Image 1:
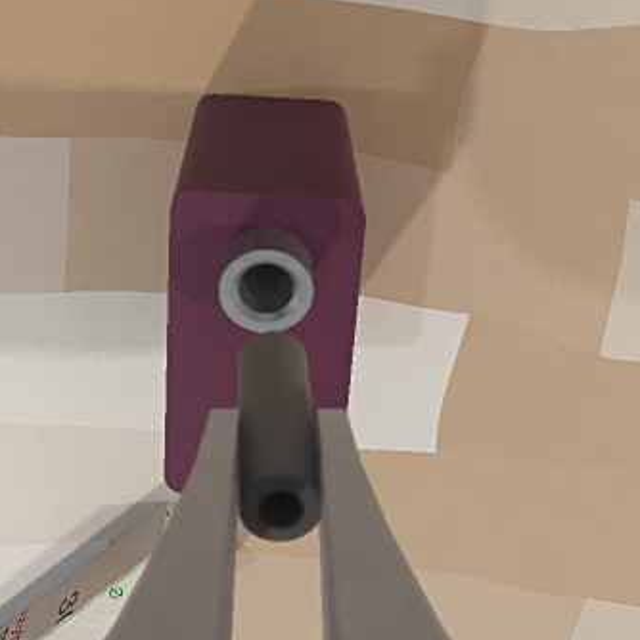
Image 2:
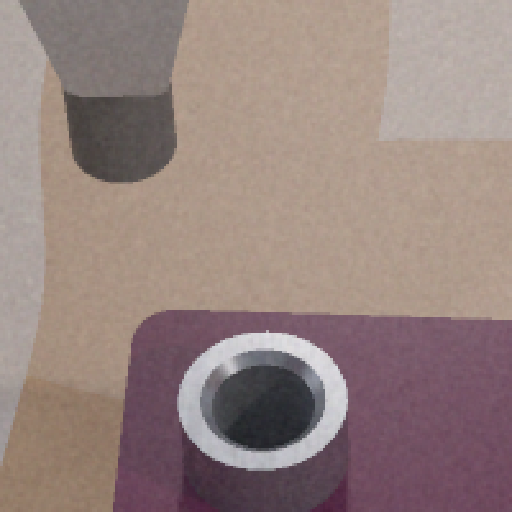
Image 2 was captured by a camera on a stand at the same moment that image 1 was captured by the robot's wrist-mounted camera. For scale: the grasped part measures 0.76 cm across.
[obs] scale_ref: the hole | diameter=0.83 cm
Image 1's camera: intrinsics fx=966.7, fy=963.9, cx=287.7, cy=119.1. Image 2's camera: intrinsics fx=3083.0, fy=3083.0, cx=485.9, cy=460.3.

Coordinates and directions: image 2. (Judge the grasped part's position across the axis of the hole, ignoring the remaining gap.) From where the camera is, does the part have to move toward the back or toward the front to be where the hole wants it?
front

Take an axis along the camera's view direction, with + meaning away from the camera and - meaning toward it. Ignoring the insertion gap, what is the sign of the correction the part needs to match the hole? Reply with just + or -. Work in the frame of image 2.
-

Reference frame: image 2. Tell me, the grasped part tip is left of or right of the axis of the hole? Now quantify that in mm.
8.6 mm left

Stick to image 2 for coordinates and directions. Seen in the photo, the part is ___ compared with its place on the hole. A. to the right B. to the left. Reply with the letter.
B
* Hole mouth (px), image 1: [266, 292]
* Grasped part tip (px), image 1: [272, 360]
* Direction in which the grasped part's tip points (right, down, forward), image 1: [-0.05, -0.33, 0.94]
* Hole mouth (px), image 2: [262, 400]
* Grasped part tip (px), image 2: [123, 144]
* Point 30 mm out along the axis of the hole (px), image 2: [246, 158]
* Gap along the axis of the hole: 30.4 mm
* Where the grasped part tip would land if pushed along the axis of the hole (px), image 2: [153, 389]
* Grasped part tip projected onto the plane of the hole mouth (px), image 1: [274, 237]
